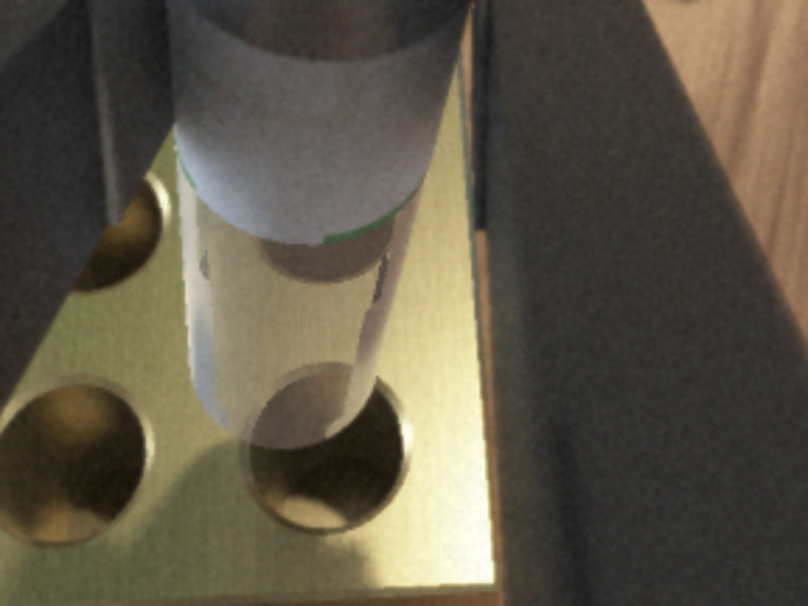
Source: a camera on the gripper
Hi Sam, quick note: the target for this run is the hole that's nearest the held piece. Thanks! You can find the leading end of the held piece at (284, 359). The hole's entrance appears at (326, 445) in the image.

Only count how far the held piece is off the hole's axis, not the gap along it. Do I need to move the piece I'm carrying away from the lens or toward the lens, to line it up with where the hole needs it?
I need to move it away from the lens.
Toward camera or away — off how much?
1.6 mm toward the camera.
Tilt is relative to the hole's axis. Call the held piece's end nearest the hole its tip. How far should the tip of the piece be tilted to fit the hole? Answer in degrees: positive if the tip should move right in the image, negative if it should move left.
+8.1°
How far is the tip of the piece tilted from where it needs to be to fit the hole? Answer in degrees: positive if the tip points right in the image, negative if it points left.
-8.1°
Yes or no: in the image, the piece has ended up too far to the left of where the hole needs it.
Yes
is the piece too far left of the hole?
yes
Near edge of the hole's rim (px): (347, 521)
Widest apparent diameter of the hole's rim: 159 px
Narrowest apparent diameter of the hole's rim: 152 px
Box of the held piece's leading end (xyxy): [199, 282, 367, 441]
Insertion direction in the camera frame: [0.01, 0.54, 0.84]
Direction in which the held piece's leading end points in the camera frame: [-0.13, 0.57, 0.81]
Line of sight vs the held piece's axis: 21.9°
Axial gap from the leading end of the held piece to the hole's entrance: 45.8 mm
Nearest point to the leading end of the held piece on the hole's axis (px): (299, 342)
